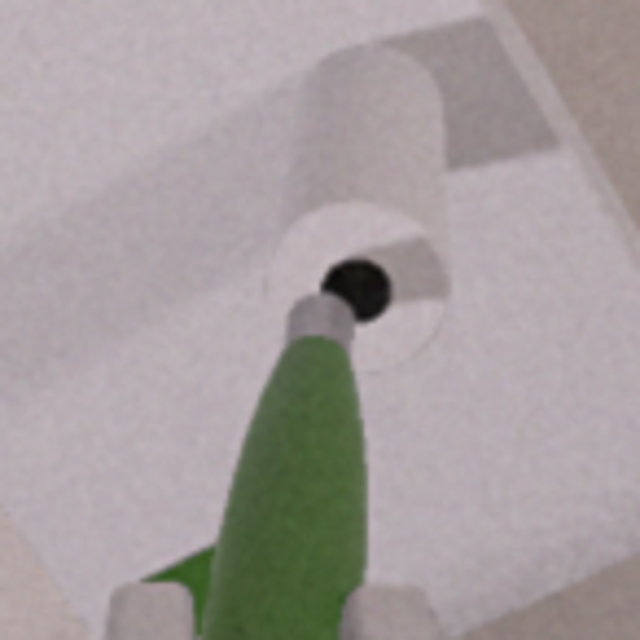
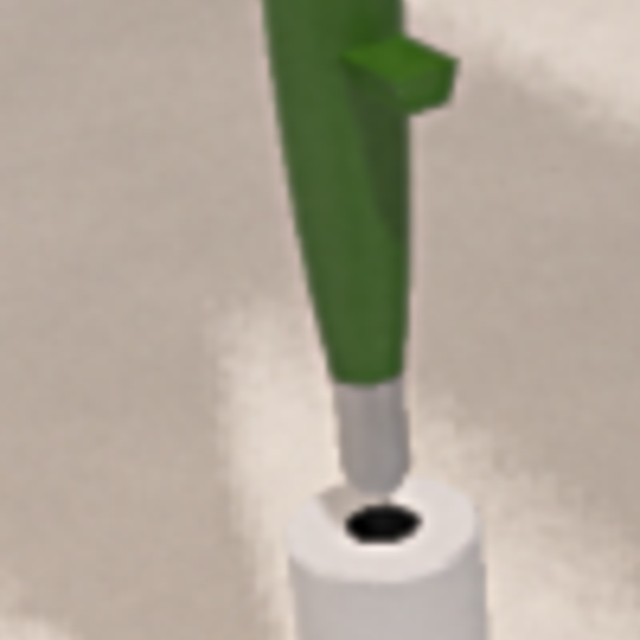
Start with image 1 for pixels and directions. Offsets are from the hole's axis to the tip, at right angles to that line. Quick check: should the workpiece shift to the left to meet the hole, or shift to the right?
It should shift to the right.
